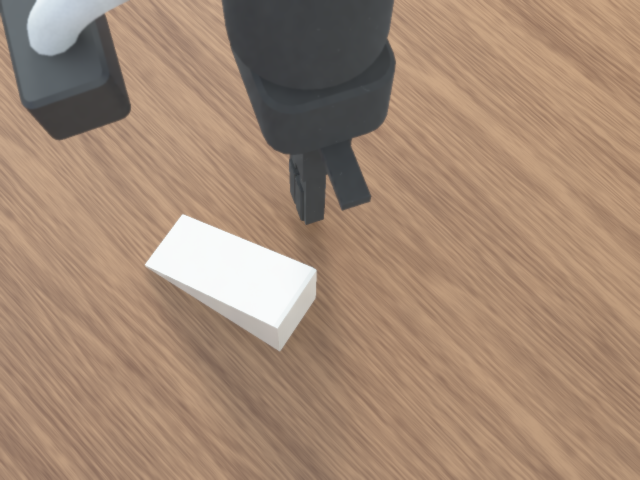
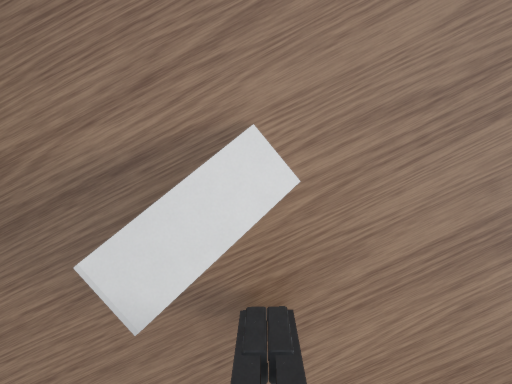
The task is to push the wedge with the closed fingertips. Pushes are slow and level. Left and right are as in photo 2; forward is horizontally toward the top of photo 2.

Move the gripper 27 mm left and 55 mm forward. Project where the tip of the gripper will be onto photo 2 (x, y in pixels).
(201, 190)

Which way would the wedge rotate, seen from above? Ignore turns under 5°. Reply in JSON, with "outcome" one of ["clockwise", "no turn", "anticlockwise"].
{"outcome": "anticlockwise"}
